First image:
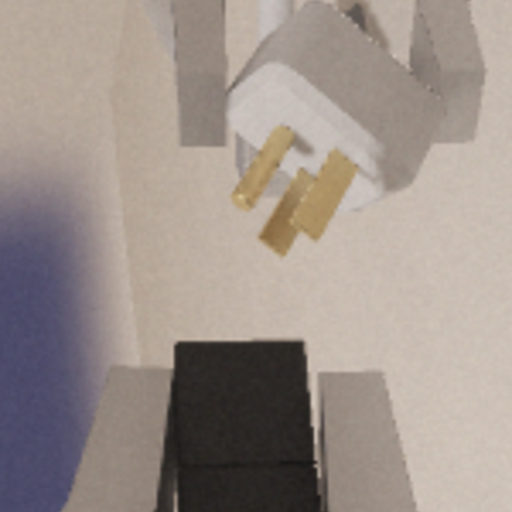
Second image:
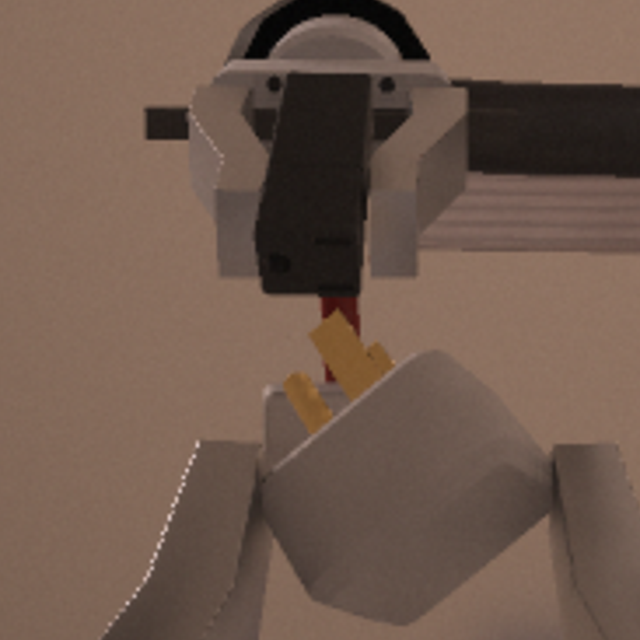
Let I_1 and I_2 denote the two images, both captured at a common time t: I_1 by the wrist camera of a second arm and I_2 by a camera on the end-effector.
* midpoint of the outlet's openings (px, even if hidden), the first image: [239, 364]
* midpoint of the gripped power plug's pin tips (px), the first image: [265, 223]
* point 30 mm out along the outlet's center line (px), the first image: [232, 206]
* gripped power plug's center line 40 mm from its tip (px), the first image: [353, 76]
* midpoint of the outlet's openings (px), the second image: [308, 264]
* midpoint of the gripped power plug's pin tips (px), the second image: [321, 357]
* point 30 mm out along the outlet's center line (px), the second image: [293, 384]
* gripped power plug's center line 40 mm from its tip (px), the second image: [446, 544]
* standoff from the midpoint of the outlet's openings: 34.3 mm
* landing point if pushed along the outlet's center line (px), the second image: [335, 218]
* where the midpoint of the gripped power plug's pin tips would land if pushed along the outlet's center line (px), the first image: [276, 394]
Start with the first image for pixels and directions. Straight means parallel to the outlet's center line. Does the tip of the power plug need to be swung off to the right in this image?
Yes.
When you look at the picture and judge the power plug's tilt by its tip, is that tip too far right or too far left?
The tip is too far left.
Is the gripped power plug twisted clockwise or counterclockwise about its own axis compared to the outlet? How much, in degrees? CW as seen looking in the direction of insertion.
counterclockwise, 30 deg
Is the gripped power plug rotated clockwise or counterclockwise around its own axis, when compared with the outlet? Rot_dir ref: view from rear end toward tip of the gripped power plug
counterclockwise
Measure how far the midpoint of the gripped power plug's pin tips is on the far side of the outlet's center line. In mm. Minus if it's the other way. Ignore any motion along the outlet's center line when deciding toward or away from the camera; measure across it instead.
12.5
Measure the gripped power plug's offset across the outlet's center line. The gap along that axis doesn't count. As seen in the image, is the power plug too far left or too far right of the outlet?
Too far right
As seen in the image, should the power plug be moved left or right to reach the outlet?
Left
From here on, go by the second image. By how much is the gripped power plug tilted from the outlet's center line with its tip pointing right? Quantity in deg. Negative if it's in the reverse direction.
-29
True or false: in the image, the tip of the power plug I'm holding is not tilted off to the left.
False
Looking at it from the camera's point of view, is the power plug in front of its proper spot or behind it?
front
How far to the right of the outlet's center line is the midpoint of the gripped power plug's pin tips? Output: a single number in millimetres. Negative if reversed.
4.1
